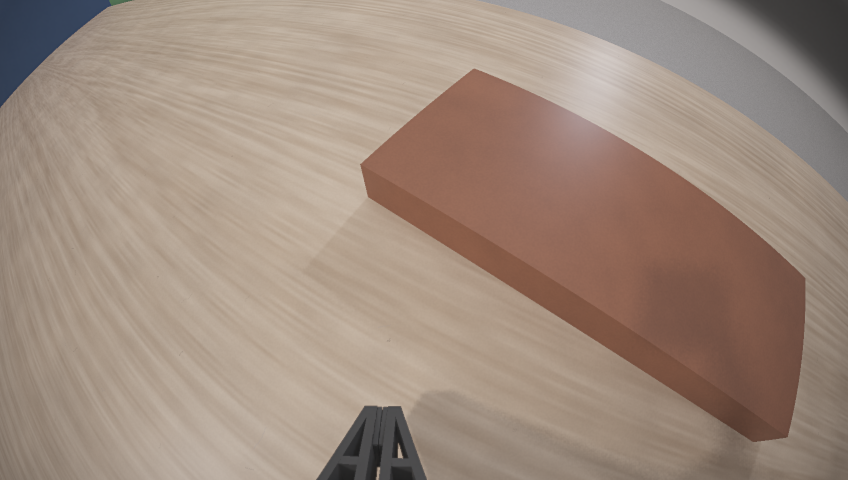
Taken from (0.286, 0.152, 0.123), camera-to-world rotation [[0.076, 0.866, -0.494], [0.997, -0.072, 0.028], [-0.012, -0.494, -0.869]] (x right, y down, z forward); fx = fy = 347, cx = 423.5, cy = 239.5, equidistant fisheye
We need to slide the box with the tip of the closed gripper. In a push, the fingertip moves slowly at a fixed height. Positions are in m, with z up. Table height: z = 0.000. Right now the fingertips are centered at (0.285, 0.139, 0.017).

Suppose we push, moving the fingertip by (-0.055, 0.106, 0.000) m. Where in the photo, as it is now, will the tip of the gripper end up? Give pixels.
(644, 232)

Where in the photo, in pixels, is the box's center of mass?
(634, 241)

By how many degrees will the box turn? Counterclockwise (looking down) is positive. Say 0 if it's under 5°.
0
